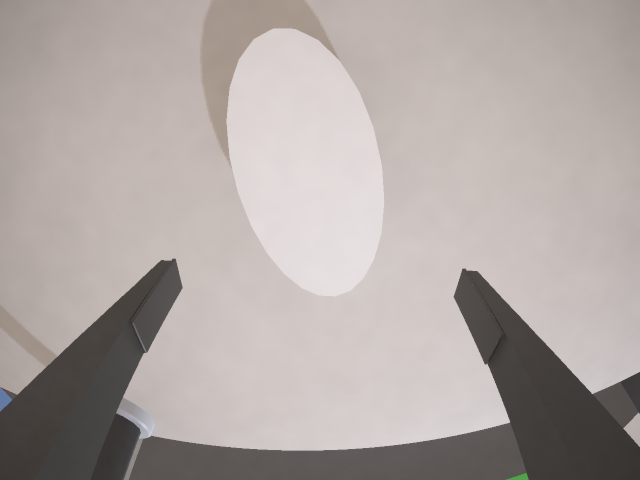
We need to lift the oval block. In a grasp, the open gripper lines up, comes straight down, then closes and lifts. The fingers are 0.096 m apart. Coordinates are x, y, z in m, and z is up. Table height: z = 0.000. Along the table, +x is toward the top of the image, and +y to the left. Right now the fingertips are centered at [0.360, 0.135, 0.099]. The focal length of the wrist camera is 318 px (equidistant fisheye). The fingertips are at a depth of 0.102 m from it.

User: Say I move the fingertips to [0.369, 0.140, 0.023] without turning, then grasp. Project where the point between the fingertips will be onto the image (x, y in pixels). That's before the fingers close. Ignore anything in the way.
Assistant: [311, 180]

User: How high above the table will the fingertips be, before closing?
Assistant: 0.023 m

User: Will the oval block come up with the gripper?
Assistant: Yes
